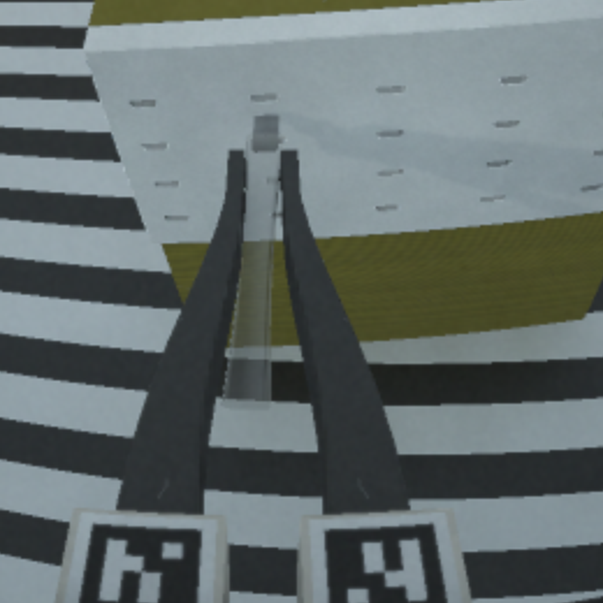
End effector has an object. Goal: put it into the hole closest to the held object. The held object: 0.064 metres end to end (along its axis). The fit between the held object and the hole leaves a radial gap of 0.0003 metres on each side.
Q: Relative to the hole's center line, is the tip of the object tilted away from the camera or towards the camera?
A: Away
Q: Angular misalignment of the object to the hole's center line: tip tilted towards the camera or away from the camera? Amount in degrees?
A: 3° away
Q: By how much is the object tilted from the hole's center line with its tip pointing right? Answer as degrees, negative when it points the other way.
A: 3
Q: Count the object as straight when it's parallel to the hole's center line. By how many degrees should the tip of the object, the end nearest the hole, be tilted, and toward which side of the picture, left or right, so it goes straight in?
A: 3° to the left
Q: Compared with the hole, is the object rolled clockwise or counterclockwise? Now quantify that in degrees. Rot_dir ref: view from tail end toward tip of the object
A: Hard to tell from this view: somewhere between 17° clockwise and 14° counterclockwise. A closer look or another angle would help.
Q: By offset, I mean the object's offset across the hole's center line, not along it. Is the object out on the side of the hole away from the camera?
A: Yes
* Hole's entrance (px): (265, 98)
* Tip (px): (267, 117)
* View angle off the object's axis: 47°
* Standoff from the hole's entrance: 0.19 cm
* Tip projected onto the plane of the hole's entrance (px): (267, 110)
